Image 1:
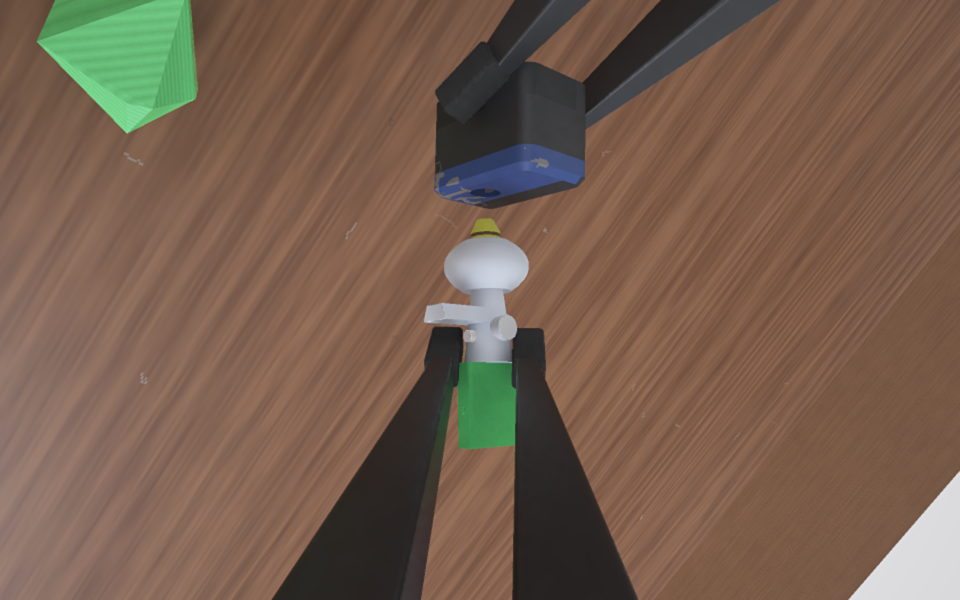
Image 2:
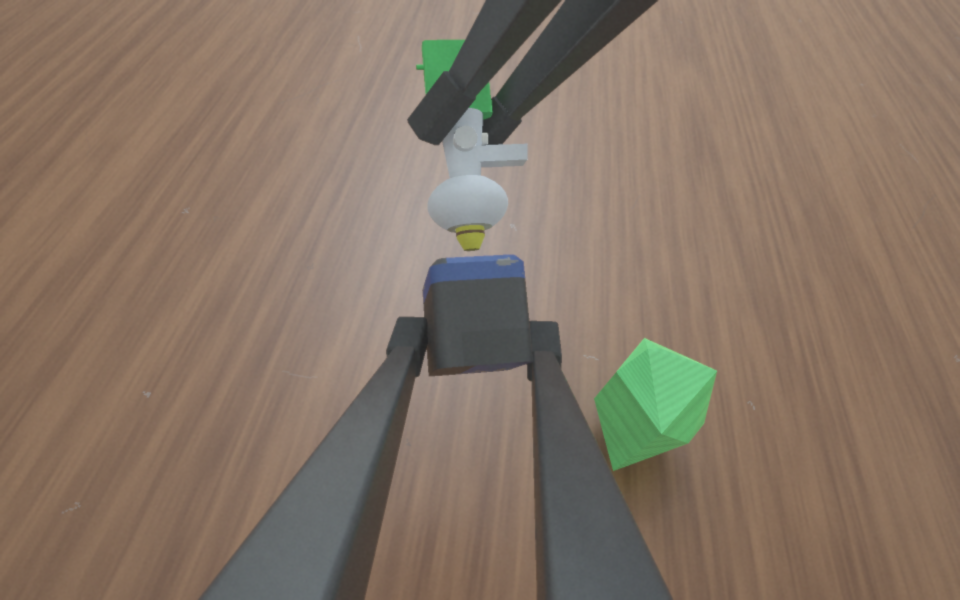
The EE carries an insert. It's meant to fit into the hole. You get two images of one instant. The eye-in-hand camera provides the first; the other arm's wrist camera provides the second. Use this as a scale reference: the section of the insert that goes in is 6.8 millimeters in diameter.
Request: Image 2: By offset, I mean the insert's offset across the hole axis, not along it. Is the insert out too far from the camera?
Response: Yes
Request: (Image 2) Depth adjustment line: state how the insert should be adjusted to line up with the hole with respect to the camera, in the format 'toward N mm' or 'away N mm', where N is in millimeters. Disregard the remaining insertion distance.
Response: toward 1 mm
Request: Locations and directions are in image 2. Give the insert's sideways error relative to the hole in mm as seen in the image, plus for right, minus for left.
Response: -1 mm
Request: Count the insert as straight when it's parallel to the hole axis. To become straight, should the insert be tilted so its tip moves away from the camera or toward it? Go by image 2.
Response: It should be tilted so its tip moves toward the camera.
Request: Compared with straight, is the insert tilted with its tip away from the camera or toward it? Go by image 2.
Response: It's tilted with its tip away from the camera.
